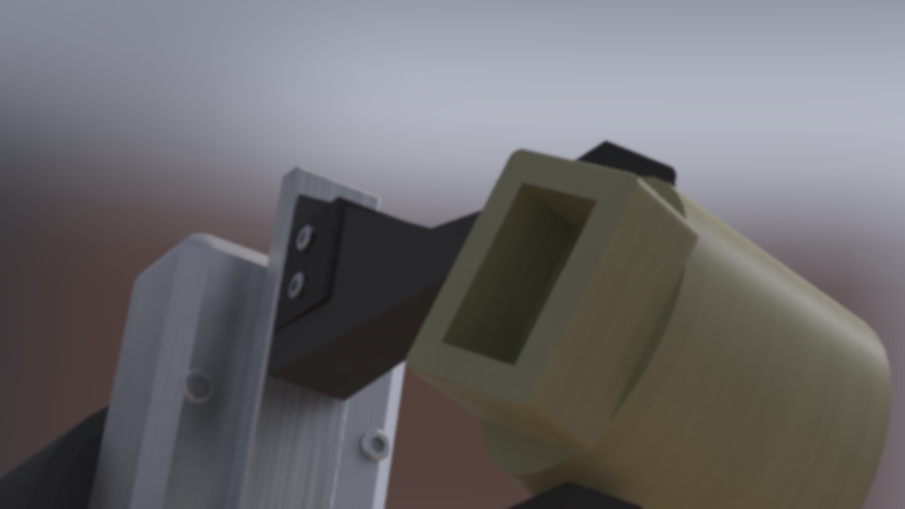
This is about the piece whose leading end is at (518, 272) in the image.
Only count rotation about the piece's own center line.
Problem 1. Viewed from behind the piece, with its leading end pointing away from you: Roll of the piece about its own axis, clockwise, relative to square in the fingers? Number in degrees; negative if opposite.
-23
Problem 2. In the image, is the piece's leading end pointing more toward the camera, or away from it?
Toward
